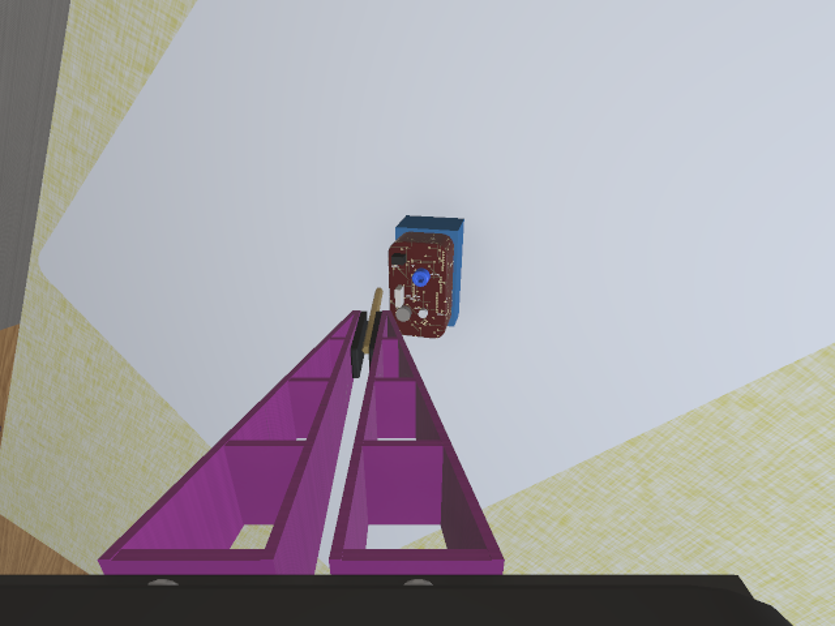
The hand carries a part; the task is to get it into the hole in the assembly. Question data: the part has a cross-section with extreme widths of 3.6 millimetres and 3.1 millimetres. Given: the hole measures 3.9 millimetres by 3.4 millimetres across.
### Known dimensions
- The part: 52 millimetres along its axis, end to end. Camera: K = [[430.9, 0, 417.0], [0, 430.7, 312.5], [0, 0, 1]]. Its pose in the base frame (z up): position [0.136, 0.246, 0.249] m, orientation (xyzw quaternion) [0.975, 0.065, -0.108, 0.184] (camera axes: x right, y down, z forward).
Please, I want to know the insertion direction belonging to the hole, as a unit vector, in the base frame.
[-0.01, 0.08, -1.00]
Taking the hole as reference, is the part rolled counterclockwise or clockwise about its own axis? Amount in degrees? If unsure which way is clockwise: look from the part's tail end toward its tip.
Hard to tell from this view: somewhere between 28° clockwise and 18° counterclockwise. I'd look again from closer, or from another side.
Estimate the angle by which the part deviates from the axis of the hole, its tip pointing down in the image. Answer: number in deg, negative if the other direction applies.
0
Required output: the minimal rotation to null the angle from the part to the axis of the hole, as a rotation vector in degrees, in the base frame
[1, -14, -1]
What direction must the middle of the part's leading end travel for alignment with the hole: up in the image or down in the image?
Down
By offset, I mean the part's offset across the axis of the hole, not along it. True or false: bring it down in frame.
True
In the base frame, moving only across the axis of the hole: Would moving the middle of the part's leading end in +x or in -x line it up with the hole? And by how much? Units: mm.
+x, 11.7 mm
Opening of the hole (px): [419, 279]
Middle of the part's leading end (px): [379, 290]
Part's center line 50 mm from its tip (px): [367, 347]
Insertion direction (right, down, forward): [0.24, -0.41, 0.88]
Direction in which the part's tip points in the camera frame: [0.00, -0.43, 0.90]
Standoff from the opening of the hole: 29.3 mm
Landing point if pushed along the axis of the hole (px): [397, 269]
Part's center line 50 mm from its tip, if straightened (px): [333, 344]
